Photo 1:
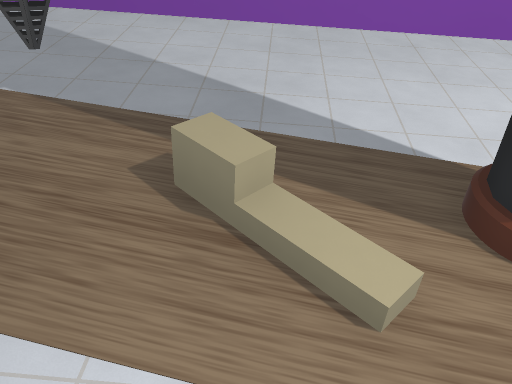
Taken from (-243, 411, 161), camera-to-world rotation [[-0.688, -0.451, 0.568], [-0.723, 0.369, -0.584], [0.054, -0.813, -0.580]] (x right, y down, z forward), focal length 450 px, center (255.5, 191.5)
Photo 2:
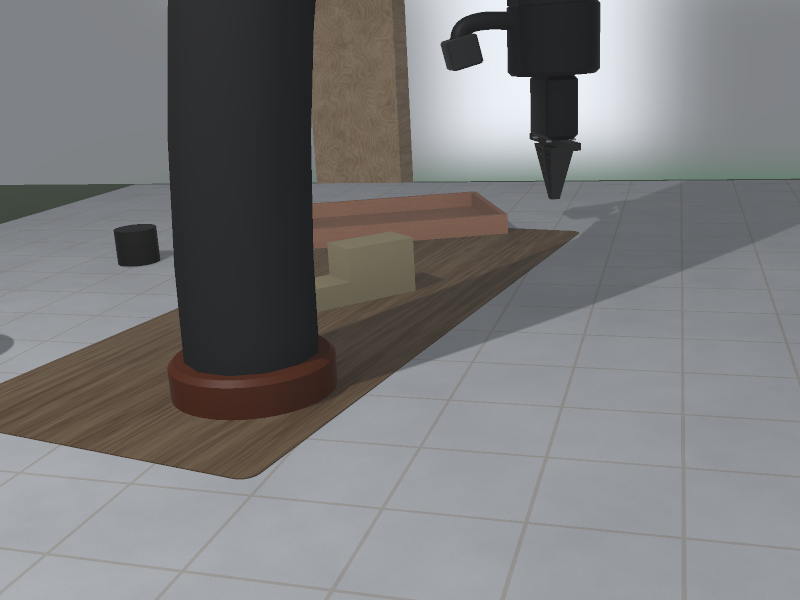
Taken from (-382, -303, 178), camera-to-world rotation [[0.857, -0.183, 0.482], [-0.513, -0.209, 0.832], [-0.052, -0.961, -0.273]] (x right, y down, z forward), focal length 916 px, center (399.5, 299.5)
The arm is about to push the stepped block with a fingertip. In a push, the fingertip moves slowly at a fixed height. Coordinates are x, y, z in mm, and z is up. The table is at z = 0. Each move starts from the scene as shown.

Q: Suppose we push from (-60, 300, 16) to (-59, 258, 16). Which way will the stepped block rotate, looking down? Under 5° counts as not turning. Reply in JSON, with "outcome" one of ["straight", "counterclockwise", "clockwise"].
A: {"outcome": "clockwise"}

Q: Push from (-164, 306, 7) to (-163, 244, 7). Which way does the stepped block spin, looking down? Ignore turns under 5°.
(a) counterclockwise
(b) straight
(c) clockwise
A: a
